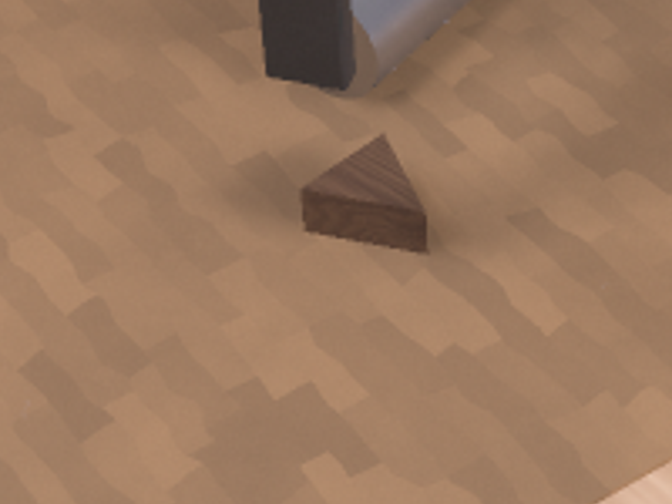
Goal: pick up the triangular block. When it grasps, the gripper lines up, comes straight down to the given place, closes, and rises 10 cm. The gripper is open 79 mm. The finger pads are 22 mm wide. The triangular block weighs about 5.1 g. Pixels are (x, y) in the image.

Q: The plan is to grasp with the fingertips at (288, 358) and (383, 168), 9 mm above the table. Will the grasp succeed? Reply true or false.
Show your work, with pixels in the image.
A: Way in: a finger hits the triangular block at (364, 147).
Answer: false
